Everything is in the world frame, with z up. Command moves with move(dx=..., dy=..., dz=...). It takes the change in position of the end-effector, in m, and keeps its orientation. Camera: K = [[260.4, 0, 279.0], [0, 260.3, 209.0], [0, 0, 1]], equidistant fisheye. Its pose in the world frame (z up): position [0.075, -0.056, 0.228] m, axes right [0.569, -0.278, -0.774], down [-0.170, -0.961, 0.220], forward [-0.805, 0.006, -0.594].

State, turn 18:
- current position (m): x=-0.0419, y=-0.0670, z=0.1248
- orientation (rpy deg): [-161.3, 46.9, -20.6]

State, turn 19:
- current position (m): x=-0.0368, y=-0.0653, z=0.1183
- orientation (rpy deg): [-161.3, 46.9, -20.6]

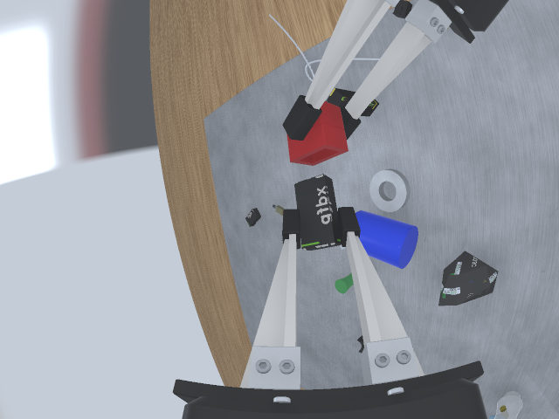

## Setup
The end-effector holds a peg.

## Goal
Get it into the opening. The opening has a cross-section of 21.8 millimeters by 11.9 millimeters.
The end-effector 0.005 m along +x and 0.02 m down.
move(dx=0.0050, dy=0.0000, dz=-0.0200)
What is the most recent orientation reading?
[-161.3, 46.9, -20.6]
